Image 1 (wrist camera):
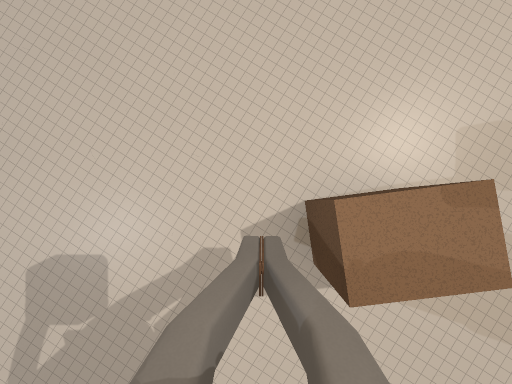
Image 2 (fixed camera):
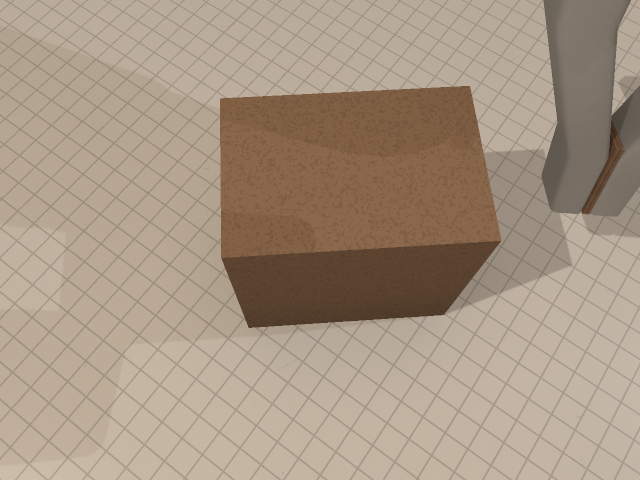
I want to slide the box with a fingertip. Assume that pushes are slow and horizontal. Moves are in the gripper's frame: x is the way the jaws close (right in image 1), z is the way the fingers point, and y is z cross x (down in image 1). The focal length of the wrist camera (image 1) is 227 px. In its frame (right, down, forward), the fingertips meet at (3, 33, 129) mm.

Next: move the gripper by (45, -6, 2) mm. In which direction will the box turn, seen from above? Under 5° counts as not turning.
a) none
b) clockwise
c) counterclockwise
a

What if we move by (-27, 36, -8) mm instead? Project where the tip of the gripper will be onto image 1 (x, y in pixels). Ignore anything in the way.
(213, 312)

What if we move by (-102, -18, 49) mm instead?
(128, 192)
